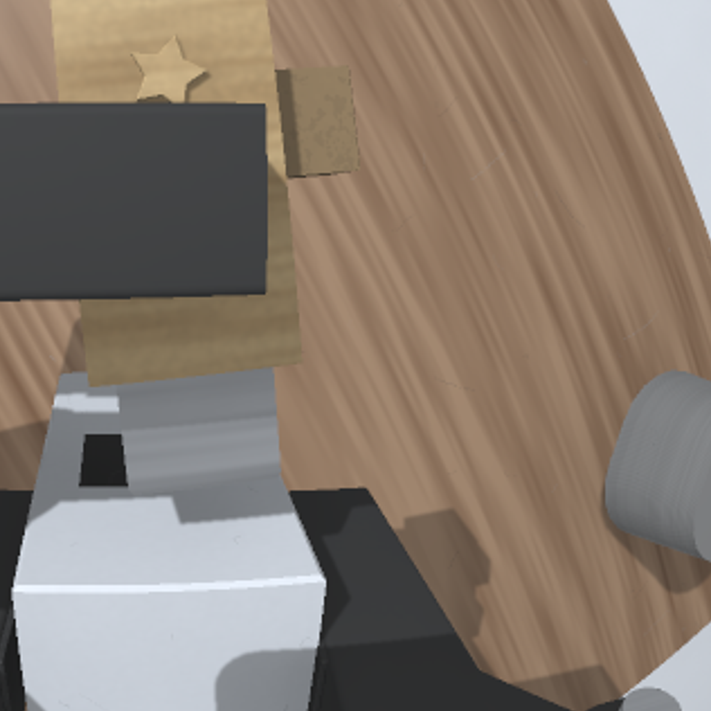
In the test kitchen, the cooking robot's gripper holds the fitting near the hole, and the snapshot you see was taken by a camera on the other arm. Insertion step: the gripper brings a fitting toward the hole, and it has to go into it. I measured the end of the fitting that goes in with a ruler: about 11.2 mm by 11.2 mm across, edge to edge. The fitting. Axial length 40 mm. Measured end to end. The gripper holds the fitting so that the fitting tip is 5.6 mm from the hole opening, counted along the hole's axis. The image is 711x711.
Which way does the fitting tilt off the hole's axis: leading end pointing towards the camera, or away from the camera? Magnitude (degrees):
Towards, 6.9°
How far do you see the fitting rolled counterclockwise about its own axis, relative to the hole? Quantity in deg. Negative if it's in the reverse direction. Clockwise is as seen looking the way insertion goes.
0.0
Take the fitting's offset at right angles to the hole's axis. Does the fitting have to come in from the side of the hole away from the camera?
No
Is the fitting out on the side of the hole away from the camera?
No
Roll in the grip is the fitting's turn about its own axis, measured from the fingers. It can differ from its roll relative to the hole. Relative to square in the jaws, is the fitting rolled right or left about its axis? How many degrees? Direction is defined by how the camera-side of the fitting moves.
Left, 0.1°
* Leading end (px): (198, 463)
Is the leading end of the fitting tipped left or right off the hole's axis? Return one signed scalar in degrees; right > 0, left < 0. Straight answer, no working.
5.7
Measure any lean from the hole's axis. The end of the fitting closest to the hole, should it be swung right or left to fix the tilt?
It should be swung left.
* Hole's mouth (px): (142, 458)
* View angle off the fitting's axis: 70.0°
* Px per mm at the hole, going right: 10.2
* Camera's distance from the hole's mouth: 7.4 cm
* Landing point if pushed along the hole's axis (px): (197, 522)
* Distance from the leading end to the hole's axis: 13.2 mm
